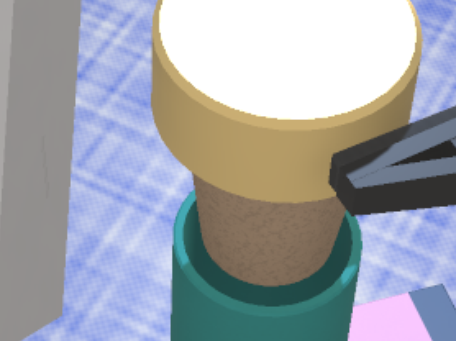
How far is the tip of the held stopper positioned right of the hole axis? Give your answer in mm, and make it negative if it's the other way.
0
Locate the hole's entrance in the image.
[267, 235]
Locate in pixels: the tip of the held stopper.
[267, 230]
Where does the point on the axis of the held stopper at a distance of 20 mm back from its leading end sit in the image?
[275, 147]
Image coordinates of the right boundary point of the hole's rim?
[352, 244]
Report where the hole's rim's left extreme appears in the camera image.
[183, 226]
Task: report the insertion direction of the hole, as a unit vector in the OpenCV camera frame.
[-0.01, 0.73, 0.68]
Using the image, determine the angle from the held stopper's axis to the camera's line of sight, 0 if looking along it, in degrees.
38
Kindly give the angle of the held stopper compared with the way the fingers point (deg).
90
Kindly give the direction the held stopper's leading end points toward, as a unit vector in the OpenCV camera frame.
[-0.01, 0.73, 0.68]
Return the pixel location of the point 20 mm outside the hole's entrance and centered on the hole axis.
[275, 152]
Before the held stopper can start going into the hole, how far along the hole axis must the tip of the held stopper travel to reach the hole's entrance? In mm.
1 mm
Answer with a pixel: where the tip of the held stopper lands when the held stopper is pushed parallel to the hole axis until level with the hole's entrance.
[267, 235]
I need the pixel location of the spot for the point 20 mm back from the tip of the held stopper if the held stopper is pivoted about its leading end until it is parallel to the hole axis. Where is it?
[275, 147]
